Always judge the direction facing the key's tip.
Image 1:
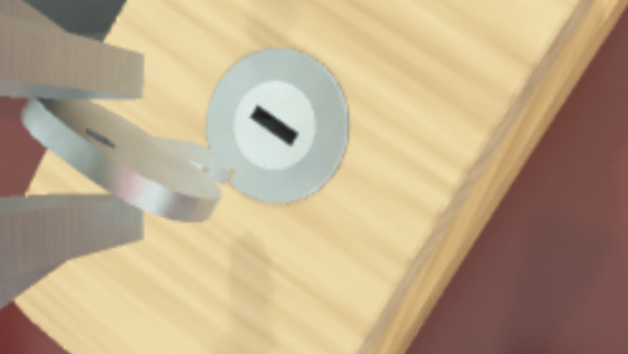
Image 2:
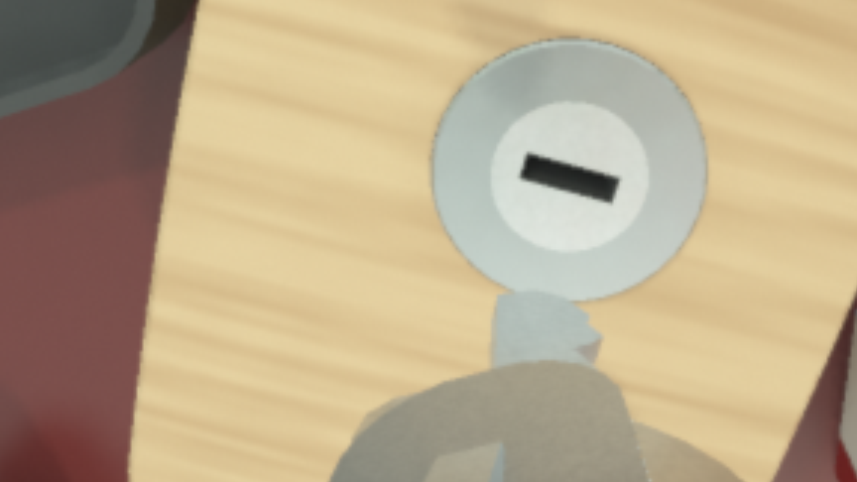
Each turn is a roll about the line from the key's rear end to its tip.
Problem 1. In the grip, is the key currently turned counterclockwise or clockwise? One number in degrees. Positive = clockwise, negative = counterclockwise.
-30.9
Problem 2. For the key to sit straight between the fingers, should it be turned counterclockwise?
No
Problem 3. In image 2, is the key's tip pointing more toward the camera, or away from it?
Away
